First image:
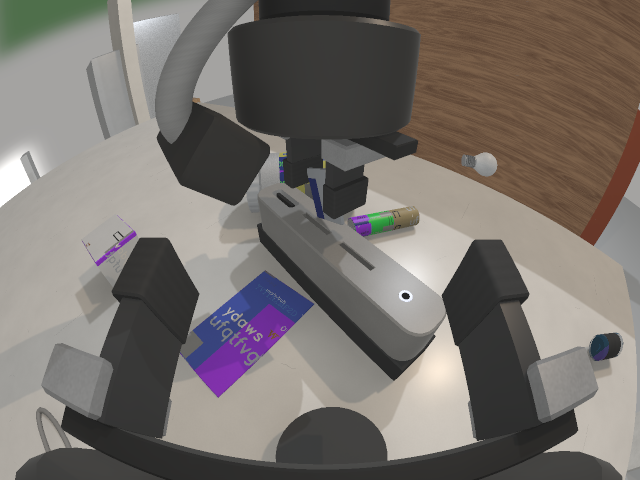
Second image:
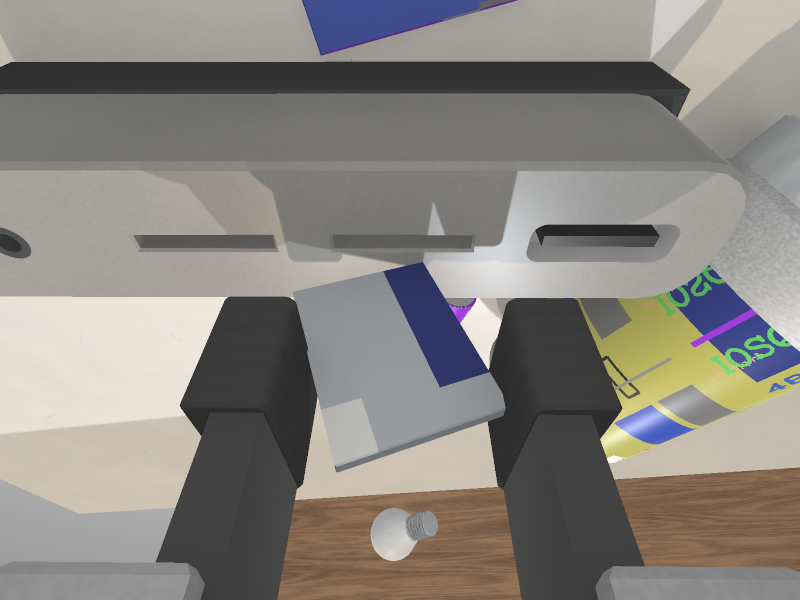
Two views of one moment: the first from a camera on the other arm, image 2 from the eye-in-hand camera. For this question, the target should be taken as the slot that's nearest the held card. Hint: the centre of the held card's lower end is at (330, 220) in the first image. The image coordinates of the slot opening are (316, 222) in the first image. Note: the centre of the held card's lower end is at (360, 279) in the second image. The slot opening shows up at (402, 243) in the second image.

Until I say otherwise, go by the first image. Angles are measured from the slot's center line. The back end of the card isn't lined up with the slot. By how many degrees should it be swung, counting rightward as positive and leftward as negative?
+12°
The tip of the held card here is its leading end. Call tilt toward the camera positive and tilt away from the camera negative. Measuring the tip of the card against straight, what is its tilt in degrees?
+16°
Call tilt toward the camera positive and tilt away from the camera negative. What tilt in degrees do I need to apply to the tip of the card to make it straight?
-16°
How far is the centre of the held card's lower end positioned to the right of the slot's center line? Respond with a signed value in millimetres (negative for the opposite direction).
+8.7
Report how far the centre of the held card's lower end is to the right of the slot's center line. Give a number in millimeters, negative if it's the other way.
+8.7
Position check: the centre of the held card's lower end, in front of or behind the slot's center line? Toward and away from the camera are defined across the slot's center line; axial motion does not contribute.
in front
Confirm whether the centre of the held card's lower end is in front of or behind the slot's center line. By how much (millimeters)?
in front, 2.7 mm
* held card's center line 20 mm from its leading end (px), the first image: (323, 188)
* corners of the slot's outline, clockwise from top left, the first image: (302, 214), (306, 212), (330, 232), (327, 234)
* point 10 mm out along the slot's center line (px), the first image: (315, 209)
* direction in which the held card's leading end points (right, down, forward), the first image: [0.21, 0.87, 0.44]
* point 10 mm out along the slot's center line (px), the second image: (402, 281)
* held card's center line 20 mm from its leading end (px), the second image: (396, 366)
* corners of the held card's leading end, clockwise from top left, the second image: (292, 291), (422, 261), (422, 269), (294, 299)
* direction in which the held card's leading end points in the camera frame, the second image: [-0.33, -0.67, 0.66]
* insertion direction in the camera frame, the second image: [0.01, -0.71, 0.70]
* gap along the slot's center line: 4.1 mm
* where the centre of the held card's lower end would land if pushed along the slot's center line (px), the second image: (361, 264)
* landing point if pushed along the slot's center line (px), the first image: (330, 225)
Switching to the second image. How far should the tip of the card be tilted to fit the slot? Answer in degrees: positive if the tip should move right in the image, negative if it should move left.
+20°
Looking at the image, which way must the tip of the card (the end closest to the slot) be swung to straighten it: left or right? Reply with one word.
right
